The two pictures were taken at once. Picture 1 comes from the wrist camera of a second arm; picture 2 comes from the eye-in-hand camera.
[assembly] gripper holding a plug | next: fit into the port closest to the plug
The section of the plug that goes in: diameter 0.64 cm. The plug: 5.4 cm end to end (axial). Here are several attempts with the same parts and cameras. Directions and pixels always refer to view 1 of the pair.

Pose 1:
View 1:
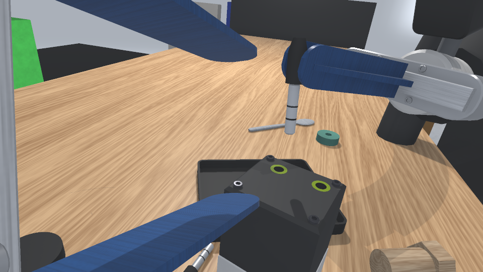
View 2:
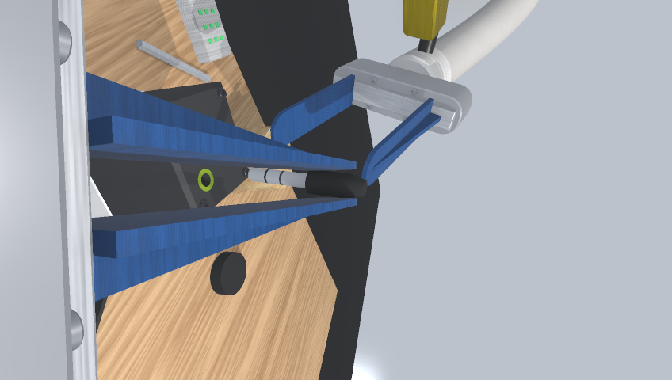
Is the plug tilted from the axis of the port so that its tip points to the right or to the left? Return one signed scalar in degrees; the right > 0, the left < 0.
+4
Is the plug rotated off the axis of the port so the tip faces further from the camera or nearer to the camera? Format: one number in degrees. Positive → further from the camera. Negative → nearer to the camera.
-7
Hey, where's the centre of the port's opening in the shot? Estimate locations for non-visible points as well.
[278, 169]

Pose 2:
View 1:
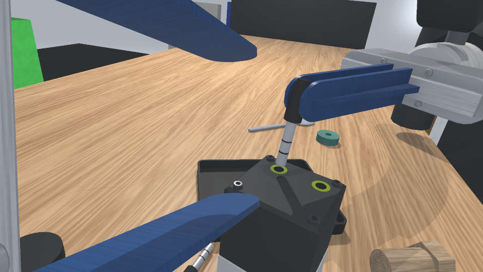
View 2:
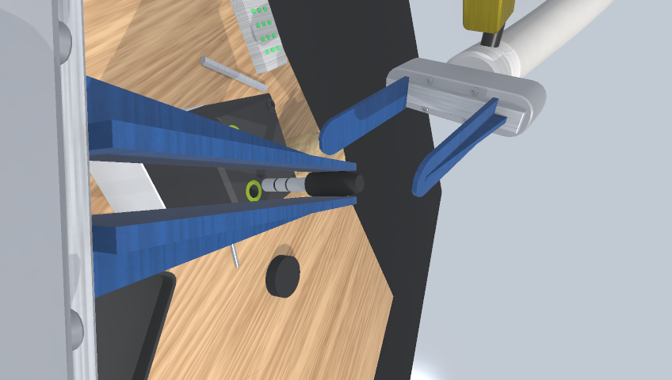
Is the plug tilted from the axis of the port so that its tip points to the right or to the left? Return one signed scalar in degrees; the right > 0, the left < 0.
-5
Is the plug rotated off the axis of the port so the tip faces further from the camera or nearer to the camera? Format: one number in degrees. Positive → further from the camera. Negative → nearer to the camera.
-5
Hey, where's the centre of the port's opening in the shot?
[278, 169]

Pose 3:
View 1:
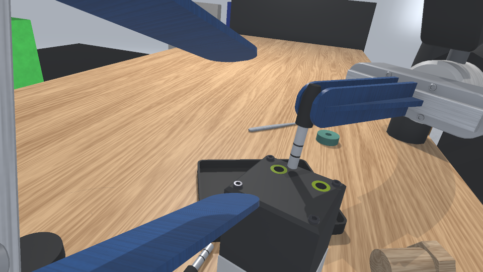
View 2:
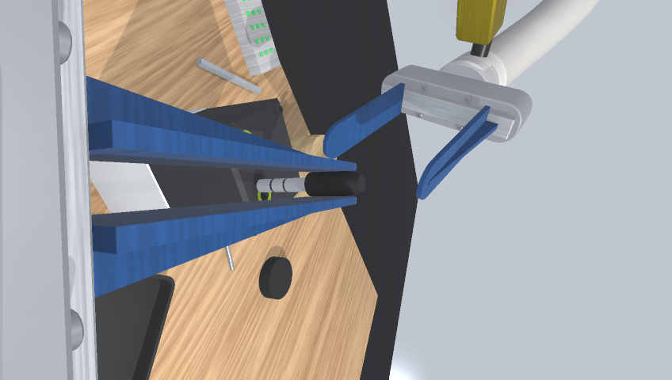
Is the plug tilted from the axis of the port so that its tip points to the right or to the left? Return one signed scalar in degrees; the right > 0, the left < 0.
-4
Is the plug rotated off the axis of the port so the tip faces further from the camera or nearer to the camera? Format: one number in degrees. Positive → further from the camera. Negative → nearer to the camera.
-3
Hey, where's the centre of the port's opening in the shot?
[278, 169]
